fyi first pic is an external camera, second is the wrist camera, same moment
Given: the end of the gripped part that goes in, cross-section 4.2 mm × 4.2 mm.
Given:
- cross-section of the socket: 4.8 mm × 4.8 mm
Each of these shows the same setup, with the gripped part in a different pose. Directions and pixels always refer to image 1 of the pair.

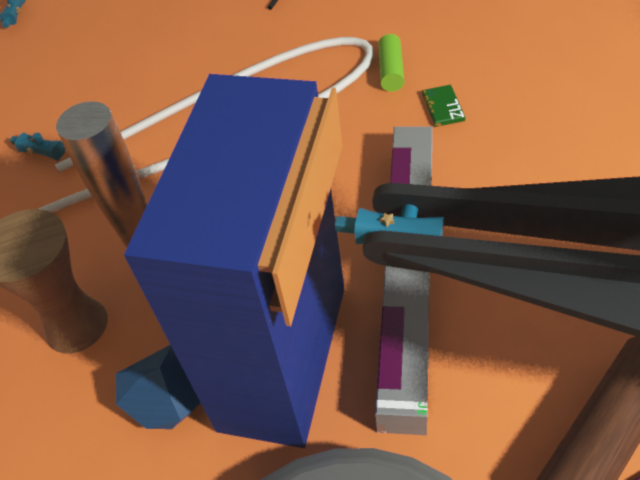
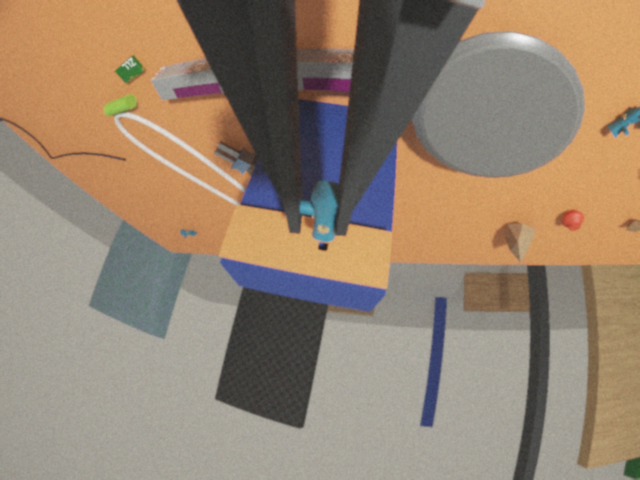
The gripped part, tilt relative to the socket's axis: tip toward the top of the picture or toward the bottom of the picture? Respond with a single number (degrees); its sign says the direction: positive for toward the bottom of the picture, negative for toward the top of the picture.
0.0
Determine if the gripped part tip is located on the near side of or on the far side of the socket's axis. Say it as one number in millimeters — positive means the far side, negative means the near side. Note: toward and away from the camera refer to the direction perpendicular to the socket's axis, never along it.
0.0
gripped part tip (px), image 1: [336, 223]
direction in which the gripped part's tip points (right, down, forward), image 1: [-0.97, -0.12, 0.22]

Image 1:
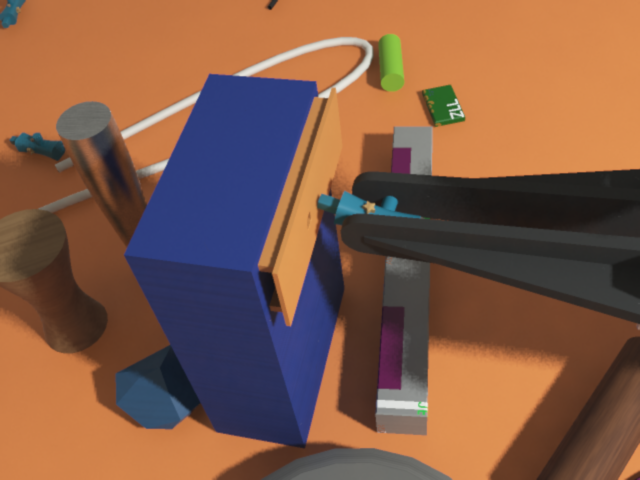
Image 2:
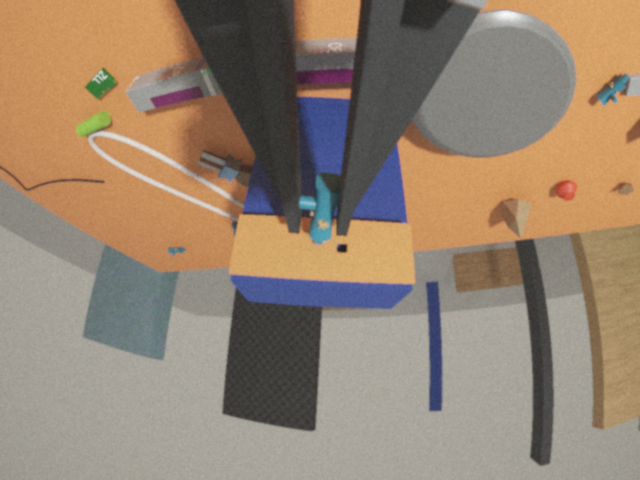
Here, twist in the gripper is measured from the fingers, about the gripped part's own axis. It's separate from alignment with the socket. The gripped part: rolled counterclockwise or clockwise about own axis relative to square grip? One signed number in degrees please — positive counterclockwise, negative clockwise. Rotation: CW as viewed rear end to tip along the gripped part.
0.6
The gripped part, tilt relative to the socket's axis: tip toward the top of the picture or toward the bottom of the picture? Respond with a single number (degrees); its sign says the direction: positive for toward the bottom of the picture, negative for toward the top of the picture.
-12.3
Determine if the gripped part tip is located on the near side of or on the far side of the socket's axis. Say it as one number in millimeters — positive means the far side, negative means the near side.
8.4
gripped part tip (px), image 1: [319, 200]
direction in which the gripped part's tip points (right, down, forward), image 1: [-0.94, -0.32, 0.10]

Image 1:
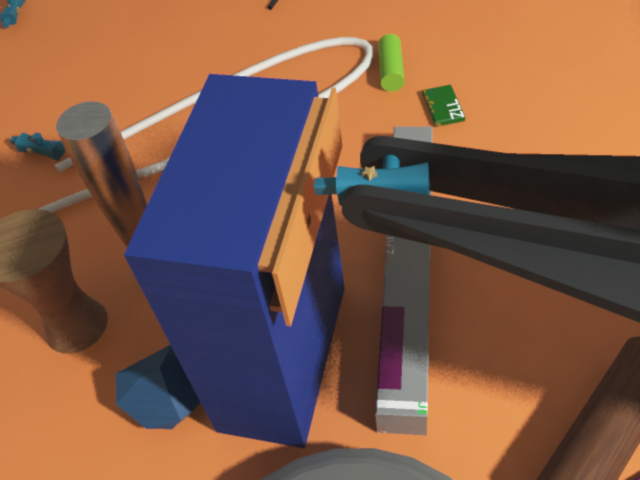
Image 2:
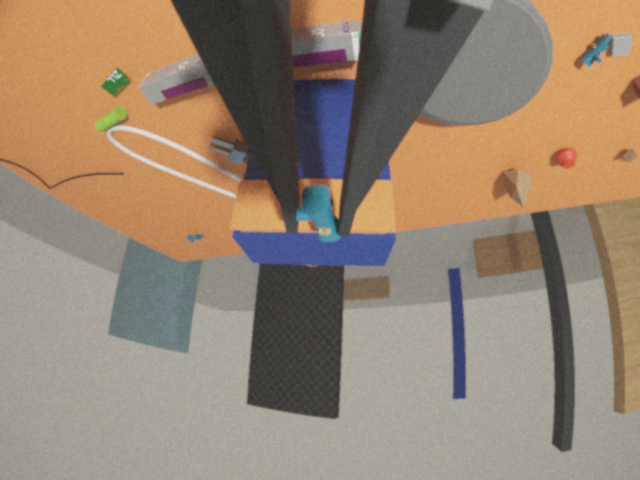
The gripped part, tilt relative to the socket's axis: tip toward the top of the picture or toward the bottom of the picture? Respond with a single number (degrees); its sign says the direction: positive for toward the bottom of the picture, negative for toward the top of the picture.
7.7
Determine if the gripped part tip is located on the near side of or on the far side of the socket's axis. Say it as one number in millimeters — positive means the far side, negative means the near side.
-17.7
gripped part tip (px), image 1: [315, 186]
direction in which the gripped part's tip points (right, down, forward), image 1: [-0.98, 0.02, 0.17]

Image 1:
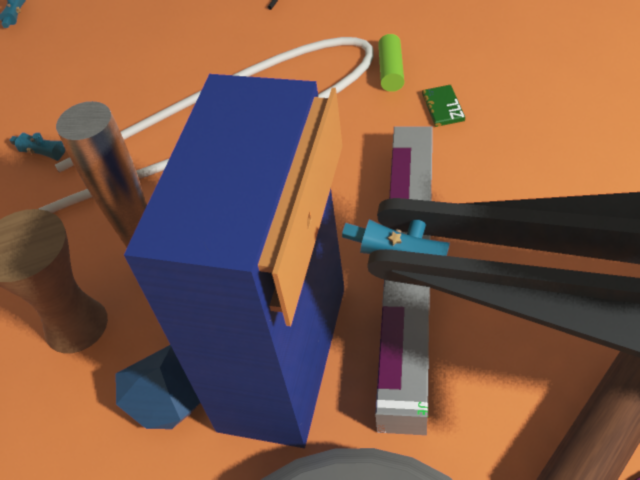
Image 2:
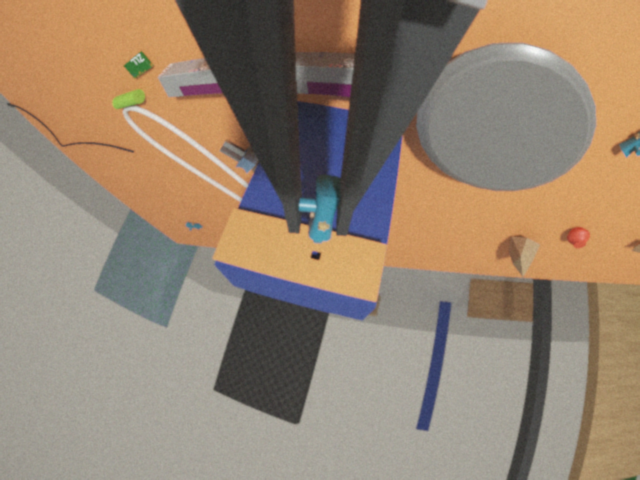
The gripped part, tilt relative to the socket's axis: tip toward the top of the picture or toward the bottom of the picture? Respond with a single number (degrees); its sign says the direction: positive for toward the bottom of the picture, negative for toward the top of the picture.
-9.6
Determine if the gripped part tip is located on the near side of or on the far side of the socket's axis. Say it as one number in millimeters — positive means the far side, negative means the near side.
2.1
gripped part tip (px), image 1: [343, 230]
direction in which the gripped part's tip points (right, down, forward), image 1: [-0.95, -0.28, 0.11]

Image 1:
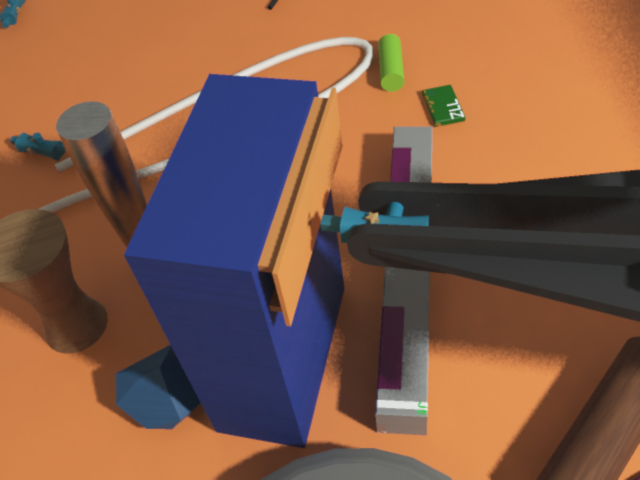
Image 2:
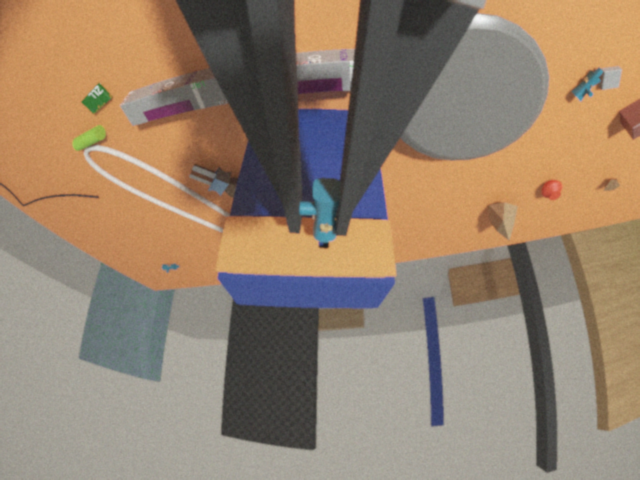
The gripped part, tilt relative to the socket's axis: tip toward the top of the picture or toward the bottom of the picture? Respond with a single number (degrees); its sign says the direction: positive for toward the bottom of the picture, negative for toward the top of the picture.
0.1
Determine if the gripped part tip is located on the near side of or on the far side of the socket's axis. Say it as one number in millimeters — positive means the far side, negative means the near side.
0.0
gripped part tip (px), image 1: [322, 222]
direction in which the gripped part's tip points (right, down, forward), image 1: [-0.97, -0.11, 0.22]

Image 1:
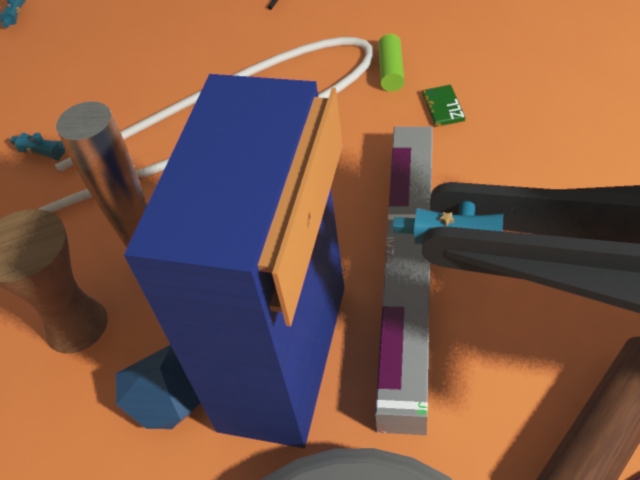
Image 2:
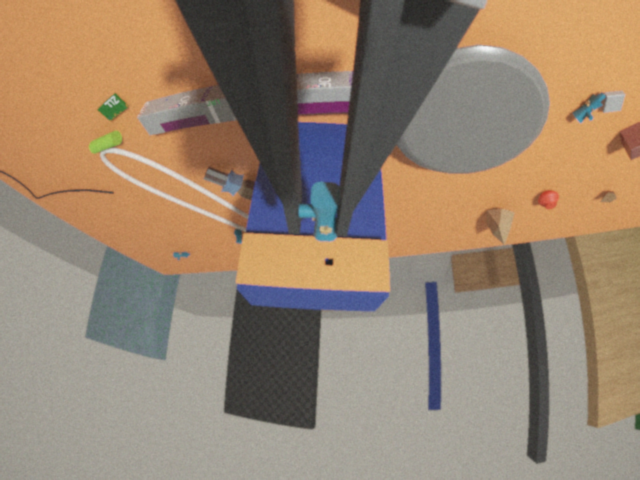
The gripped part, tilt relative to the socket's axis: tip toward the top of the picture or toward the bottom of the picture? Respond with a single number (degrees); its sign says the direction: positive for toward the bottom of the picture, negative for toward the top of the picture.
2.2
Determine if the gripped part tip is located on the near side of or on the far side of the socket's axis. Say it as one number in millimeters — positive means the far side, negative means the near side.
2.3
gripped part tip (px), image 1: [393, 224]
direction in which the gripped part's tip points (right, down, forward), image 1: [-0.97, -0.08, 0.21]
